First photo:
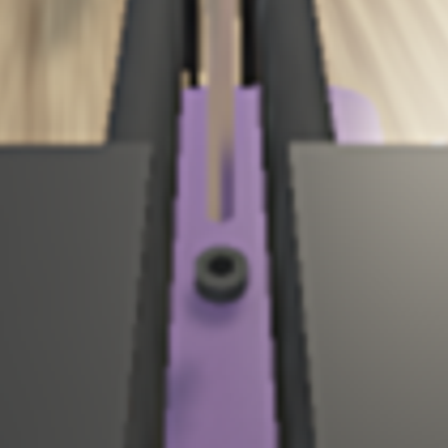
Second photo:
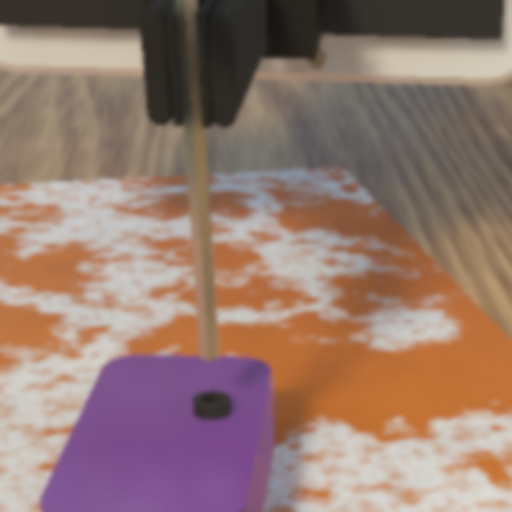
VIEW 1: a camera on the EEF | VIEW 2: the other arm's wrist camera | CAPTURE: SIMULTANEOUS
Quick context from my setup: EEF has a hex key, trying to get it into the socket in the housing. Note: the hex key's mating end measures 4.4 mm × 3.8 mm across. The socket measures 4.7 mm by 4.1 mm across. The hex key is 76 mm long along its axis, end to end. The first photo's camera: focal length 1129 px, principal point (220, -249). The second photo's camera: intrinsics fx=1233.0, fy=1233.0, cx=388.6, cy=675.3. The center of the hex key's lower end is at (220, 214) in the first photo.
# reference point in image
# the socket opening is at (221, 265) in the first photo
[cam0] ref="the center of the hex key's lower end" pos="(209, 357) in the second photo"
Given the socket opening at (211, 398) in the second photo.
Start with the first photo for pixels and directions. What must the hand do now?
It's lined up and straight, so guide it straight in.
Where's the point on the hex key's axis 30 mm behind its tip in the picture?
(220, 29)
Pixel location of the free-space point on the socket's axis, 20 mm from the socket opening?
(221, 149)
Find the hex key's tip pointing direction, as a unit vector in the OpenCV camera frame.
[0.00, 0.95, 0.32]
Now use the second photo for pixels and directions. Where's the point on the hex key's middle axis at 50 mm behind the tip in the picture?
(192, 95)
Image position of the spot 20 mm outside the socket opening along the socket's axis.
(205, 305)
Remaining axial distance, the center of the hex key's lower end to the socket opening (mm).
9 mm
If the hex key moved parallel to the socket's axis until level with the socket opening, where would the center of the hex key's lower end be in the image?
(212, 398)
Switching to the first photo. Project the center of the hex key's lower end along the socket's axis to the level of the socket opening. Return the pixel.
(220, 265)
